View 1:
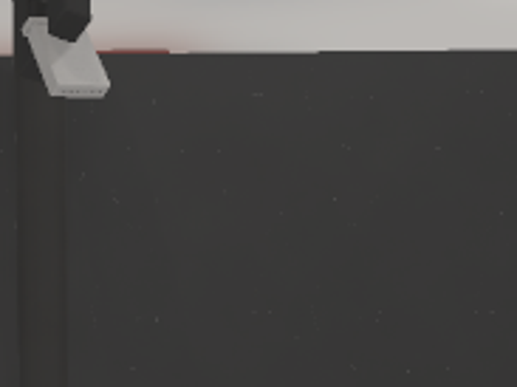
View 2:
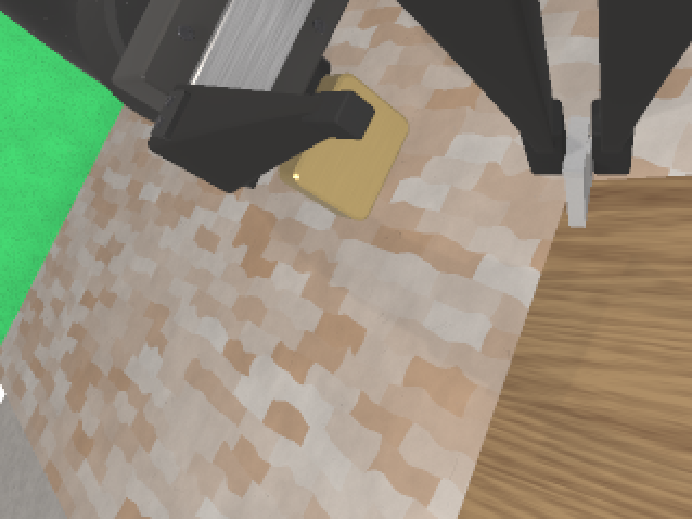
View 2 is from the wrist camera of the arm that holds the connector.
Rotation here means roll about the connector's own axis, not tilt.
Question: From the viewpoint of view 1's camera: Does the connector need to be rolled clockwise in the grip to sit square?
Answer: yes

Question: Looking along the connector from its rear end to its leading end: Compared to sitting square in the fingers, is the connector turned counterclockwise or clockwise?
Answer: clockwise

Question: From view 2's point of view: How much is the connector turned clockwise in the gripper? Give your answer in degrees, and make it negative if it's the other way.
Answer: 5

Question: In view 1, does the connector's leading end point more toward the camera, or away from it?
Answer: toward
